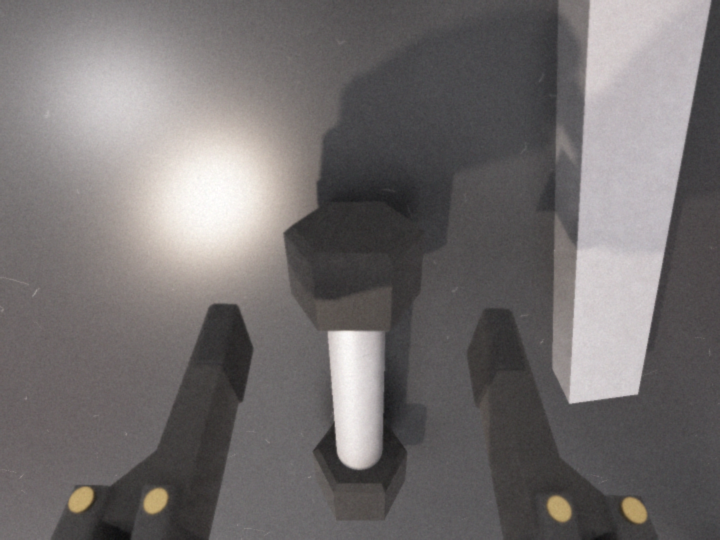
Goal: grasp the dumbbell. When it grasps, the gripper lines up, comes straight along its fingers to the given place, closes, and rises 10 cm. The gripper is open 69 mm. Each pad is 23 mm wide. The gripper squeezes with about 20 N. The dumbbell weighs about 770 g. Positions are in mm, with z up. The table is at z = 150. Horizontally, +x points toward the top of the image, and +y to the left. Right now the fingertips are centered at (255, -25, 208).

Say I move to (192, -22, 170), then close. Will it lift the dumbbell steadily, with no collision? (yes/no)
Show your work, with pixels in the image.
Open fingertips: (280, 374) and (429, 376)
Their height above the table: 20 mm
Way in: clear.
The fingers overlap it by 18 mm from their tips.
Width at the pads: 23 mm
Once gripped, the pads press on it head-on.
Weight: about 770 g
Center of mass: (357, 384)
The pads can hold that.
Answer: yes

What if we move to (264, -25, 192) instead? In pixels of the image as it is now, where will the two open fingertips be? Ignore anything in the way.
(254, 273) and (467, 277)

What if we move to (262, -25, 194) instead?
(253, 281) and (468, 285)

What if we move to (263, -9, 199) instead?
(199, 286) and (420, 290)

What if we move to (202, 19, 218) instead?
(139, 458) and (333, 461)

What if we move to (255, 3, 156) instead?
(209, 240) and (378, 243)
